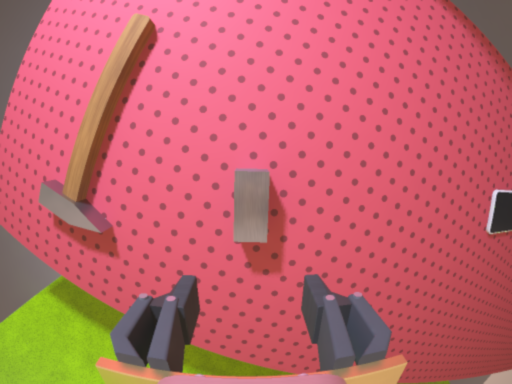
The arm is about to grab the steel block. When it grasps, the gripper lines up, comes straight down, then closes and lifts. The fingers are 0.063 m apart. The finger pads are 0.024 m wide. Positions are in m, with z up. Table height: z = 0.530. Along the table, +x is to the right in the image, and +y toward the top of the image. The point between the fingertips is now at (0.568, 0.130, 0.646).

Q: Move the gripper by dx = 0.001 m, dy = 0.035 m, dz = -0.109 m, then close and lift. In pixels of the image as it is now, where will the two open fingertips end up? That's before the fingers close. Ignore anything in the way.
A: (219, 201) and (283, 201)

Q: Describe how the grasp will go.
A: It's held firmly, and lifts cleanly.

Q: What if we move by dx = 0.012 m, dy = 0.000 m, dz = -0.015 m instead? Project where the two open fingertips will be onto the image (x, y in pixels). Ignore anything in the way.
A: (220, 282) and (315, 280)

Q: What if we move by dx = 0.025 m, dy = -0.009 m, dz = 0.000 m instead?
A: (240, 306) and (339, 300)
